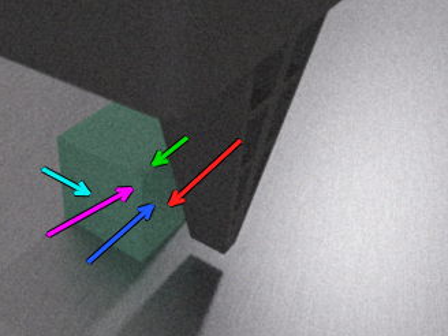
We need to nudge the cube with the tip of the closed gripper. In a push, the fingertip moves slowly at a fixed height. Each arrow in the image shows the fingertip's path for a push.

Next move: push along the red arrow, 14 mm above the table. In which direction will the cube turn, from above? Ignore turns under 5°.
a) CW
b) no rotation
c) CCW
a
